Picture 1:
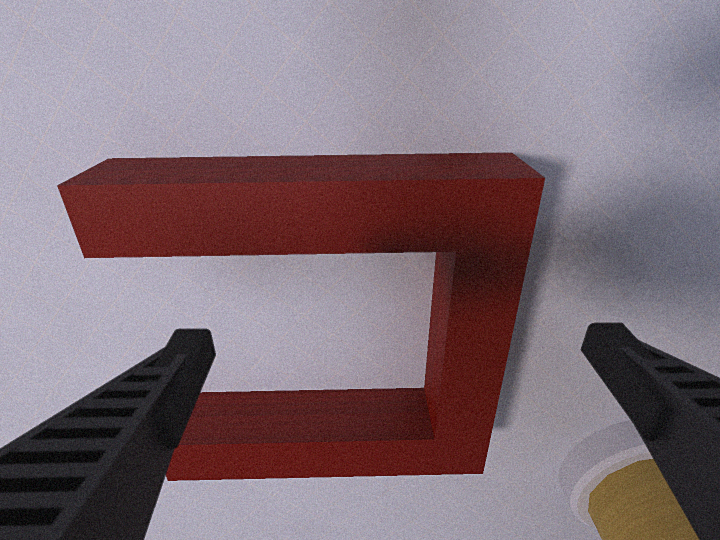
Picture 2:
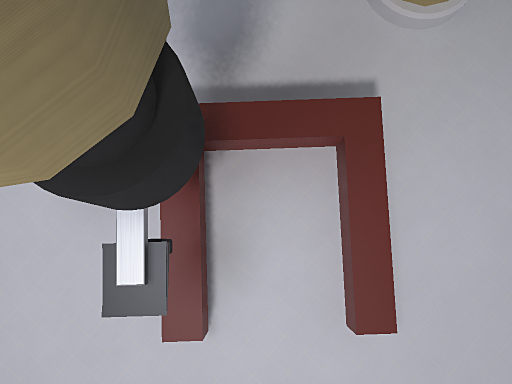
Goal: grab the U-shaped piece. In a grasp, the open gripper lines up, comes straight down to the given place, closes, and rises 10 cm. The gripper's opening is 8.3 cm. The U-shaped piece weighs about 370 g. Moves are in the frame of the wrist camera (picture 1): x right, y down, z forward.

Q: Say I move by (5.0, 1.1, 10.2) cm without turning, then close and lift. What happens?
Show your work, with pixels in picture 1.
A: Open fingertips: (398, 328) and (575, 325)
Their height above the table: 1.7 cm
Way in: clear.
The fingers overlap it by 1.8 cm from their tips.
Width at the pads: 2.7 cm
Once gripped, the pads press on it head-on.
Weight: about 370 g
Center of mass: (354, 335), 5.3 cm horizontally from the middle of where it's gripped
The pads can hold that.
Answer: It's held firmly, and lifts cleanly.
